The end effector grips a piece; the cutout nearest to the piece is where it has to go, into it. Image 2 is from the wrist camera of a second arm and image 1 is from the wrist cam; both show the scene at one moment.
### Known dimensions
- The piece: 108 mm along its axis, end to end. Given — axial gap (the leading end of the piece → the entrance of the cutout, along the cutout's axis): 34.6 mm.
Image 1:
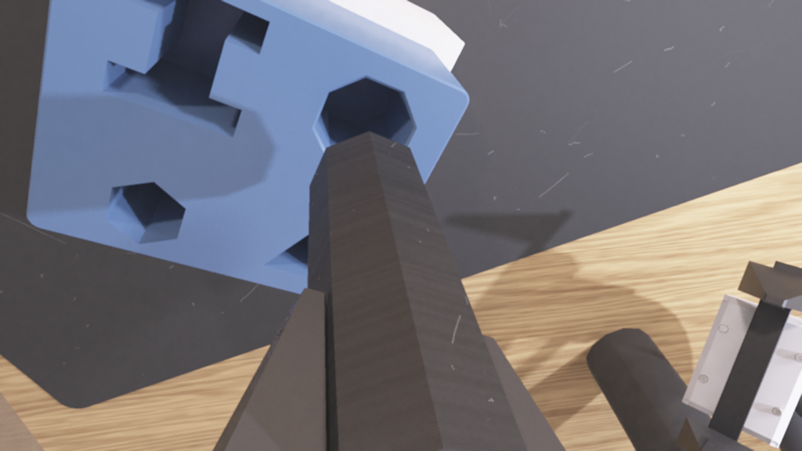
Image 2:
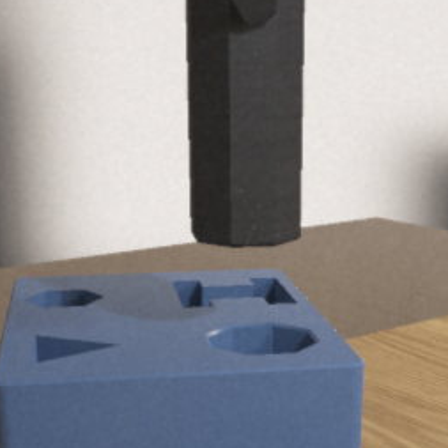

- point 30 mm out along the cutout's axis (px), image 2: (262, 250)
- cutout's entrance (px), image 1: (365, 128)
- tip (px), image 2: (245, 237)
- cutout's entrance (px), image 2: (261, 337)
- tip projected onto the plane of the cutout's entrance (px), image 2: (245, 338)
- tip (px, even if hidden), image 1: (367, 183)
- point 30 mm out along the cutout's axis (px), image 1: (372, 162)
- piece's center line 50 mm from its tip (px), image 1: (384, 279)

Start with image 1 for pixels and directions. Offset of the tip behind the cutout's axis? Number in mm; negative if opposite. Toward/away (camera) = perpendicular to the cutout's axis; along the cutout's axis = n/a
5

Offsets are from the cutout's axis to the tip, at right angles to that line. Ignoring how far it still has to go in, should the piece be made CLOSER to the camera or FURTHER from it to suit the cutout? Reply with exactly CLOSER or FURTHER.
CLOSER
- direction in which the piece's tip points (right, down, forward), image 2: [-0.01, 0.94, 0.35]
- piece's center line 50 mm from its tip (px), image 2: (244, 77)
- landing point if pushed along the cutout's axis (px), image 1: (359, 140)
